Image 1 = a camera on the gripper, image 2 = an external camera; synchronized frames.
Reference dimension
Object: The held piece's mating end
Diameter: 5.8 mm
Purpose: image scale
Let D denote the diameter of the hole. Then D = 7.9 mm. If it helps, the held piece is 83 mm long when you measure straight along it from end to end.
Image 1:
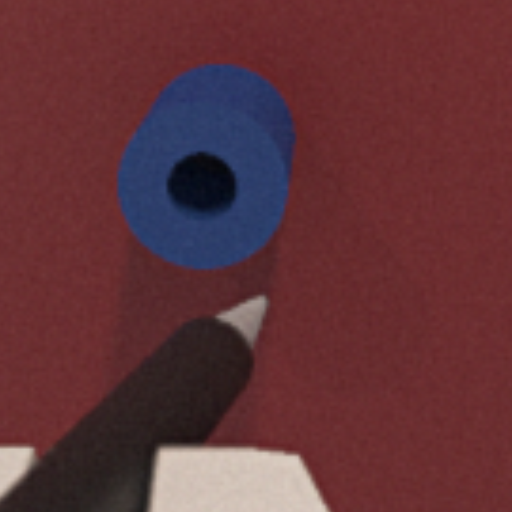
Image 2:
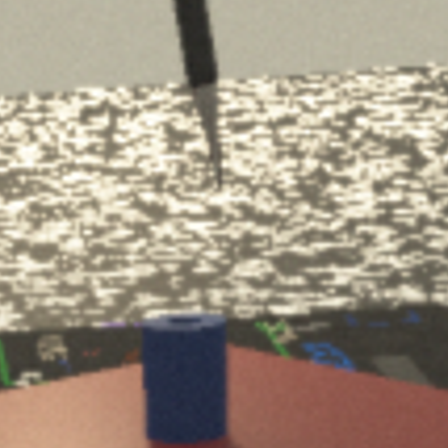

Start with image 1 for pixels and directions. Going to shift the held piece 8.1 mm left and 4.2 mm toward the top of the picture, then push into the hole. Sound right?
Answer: Not yet. Swing the held piece's rear end 7° right and 7° toward the bottom of the picture, pivoting on its leading end. Then make that move, and slide it straight in.

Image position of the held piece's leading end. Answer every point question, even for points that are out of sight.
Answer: [261, 302]

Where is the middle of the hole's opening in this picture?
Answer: [202, 186]

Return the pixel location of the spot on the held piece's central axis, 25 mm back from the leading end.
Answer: [208, 362]

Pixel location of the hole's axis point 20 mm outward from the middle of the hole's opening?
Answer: [184, 234]

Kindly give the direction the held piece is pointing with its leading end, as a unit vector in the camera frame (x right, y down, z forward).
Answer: [0.13, -0.12, 0.98]

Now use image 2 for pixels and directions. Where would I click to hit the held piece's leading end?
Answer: [221, 191]

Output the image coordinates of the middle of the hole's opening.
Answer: [183, 320]

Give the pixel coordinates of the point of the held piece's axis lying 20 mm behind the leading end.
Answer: [206, 101]

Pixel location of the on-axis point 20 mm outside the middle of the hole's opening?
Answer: [181, 232]

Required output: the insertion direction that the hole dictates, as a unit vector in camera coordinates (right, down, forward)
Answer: [0.07, 0.94, 0.32]

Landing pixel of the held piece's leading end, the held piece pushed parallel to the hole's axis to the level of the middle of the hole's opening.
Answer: [223, 320]

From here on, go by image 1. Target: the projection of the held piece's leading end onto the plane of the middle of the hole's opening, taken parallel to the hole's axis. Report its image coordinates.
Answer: [275, 223]

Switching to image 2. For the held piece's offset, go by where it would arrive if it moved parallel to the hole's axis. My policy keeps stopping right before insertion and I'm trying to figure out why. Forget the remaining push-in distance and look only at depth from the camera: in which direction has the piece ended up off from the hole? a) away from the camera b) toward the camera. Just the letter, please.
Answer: b

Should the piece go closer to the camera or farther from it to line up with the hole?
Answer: Farther
